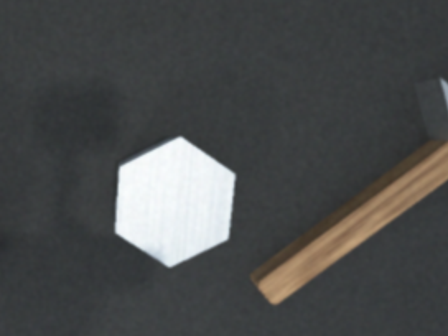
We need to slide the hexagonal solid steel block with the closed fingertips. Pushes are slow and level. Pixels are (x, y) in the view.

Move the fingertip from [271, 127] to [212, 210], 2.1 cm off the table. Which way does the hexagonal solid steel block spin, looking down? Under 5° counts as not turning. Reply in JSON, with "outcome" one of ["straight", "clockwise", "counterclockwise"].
{"outcome": "clockwise"}
